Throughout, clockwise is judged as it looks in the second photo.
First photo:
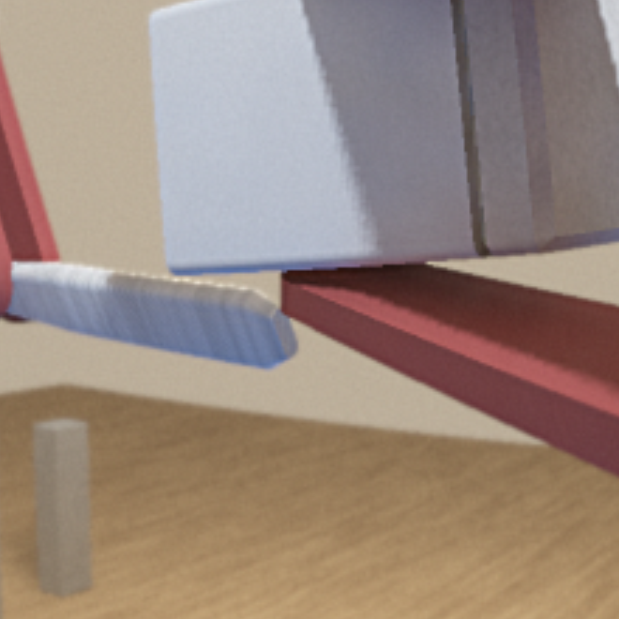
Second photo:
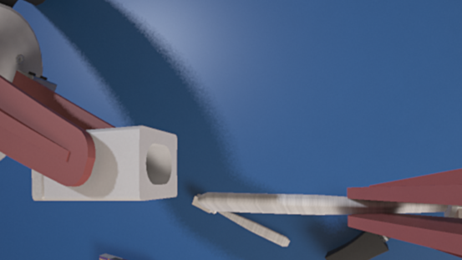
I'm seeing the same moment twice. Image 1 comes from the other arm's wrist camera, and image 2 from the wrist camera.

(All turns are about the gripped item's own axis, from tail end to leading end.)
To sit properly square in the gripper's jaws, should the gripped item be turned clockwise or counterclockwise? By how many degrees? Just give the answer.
Counterclockwise, 25 degrees
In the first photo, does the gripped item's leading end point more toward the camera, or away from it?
Toward
